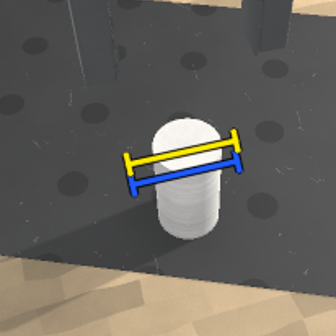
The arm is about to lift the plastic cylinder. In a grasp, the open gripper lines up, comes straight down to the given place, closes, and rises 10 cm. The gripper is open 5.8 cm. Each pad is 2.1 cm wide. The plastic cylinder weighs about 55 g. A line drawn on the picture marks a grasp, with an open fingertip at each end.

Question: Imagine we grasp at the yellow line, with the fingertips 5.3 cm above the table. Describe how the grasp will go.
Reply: It's held firmly, and lifts cleanly.
